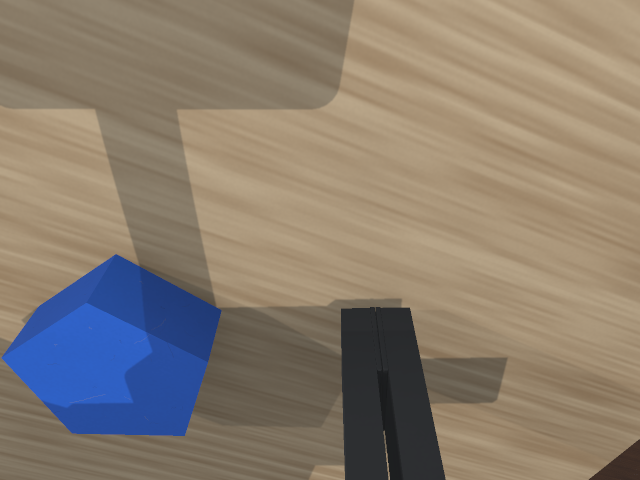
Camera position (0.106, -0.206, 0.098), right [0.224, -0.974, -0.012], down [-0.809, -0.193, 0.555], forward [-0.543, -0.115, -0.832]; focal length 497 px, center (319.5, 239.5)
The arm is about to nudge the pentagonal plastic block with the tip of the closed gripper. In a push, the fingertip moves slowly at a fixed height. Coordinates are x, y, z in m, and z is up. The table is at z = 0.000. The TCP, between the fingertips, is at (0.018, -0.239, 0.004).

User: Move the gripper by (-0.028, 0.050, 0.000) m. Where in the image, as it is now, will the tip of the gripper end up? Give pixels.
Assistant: (173, 378)

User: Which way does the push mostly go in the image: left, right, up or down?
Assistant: left

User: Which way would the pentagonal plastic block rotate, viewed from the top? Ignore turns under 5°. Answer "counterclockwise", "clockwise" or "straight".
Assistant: clockwise
